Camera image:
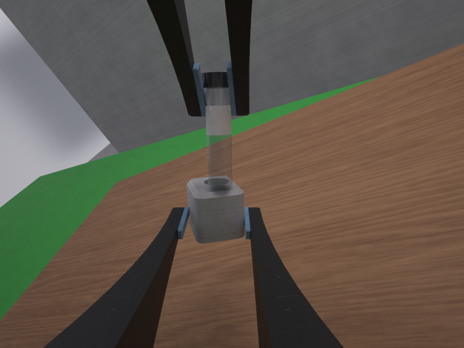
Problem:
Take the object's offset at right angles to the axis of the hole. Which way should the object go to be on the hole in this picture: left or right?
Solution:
left
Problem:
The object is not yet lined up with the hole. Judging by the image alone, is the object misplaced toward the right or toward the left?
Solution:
Toward the right
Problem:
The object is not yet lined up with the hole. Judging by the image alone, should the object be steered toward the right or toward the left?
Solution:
Toward the left
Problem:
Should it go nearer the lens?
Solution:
No
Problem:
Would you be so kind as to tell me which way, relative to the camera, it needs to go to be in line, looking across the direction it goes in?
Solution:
Away from the camera
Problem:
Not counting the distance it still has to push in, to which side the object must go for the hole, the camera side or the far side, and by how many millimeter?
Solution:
To the far side, 13 mm.
